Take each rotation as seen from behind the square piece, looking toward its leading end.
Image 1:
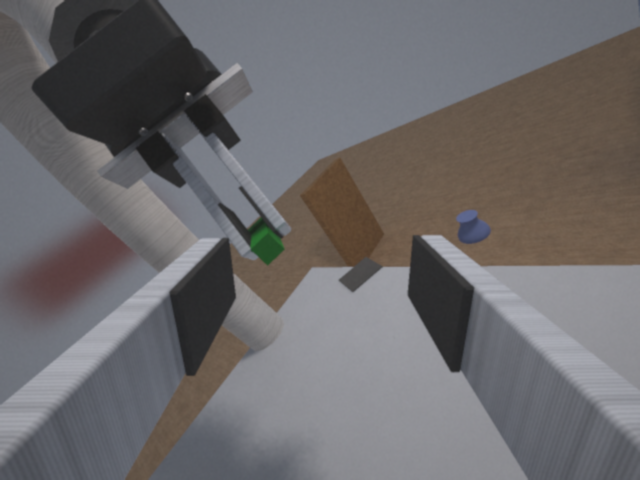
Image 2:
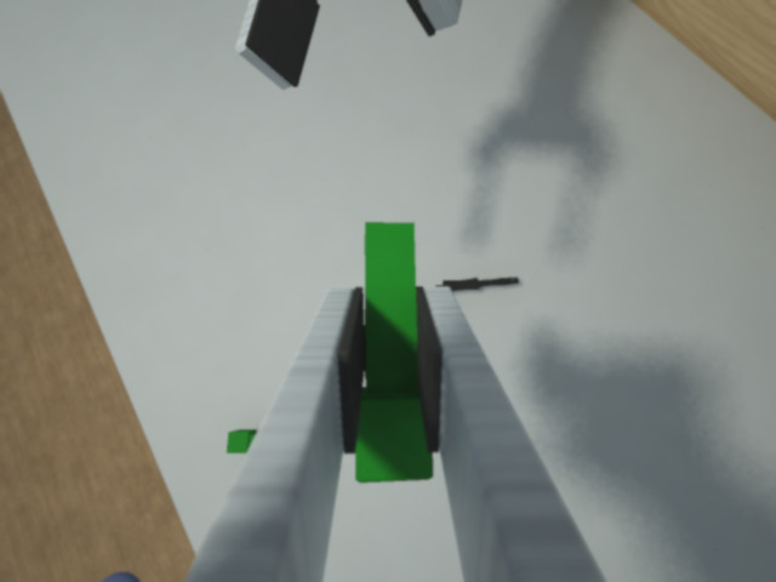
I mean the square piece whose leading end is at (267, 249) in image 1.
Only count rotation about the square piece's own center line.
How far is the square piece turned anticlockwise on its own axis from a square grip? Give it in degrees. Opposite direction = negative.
-5
